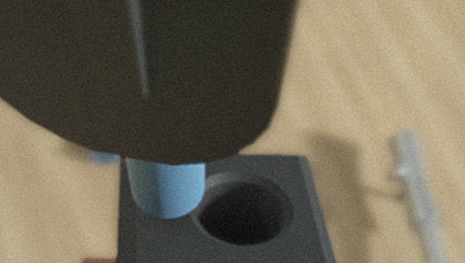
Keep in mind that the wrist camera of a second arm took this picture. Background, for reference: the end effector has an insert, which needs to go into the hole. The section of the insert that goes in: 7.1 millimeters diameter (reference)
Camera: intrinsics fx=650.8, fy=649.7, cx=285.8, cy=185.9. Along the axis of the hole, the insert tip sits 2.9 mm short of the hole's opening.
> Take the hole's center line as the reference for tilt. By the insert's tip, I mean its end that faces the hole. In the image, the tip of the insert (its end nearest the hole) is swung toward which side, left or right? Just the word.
right
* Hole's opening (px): [241, 207]
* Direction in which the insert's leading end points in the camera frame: [-0.12, 0.50, 0.86]

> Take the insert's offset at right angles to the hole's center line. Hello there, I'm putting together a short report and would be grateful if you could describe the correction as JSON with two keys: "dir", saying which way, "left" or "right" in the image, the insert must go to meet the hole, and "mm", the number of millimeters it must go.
{"dir": "right", "mm": 7.6}
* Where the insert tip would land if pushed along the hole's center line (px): [167, 206]
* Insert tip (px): [168, 186]
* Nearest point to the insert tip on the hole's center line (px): [244, 187]
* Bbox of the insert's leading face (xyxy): [131, 156, 204, 218]
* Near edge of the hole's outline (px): [240, 240]

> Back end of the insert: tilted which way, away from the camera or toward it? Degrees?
Toward the camera, 17°

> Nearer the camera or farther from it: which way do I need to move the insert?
Farther from it.
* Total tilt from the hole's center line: 17°
